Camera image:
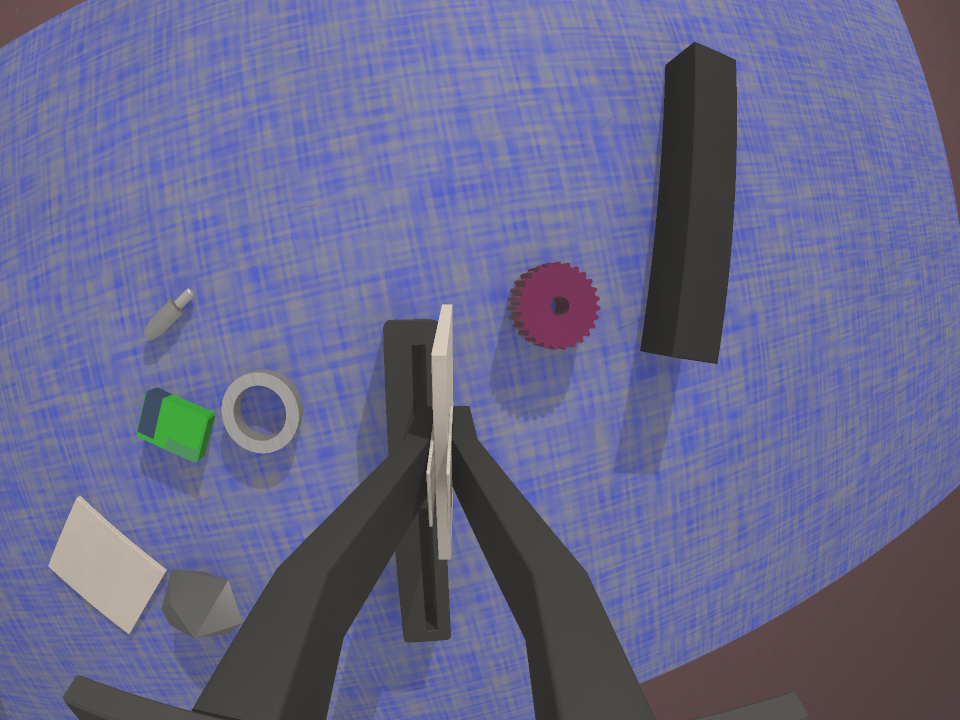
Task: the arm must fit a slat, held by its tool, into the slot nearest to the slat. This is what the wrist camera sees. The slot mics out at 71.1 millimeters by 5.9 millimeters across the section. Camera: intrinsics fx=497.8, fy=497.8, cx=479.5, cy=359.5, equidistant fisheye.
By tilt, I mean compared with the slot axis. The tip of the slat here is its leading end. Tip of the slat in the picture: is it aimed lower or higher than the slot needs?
higher
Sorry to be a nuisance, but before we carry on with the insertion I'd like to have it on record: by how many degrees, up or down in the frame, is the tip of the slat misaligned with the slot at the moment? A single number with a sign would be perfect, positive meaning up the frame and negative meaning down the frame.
+11.8°
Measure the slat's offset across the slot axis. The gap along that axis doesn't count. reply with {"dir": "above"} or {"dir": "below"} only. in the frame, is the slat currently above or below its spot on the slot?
{"dir": "above"}
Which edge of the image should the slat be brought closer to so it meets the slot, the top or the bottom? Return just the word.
bottom
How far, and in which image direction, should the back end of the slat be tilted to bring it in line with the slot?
7.8° to the right
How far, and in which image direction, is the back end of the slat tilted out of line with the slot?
7.8° to the left
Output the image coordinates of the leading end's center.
(448, 387)
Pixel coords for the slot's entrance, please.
(421, 425)
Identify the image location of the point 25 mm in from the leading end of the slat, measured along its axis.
(446, 412)
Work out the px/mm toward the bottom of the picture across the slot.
2.2
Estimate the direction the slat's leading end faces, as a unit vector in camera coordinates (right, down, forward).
[-0.03, -0.31, 0.95]
